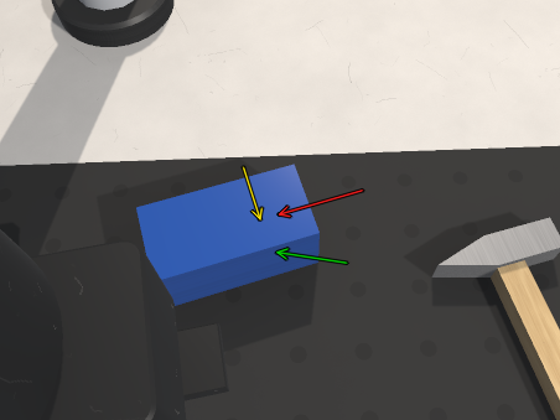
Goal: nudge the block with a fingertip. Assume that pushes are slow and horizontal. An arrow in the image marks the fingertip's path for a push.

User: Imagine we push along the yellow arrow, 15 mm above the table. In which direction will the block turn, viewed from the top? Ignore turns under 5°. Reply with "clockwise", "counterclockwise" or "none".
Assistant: clockwise
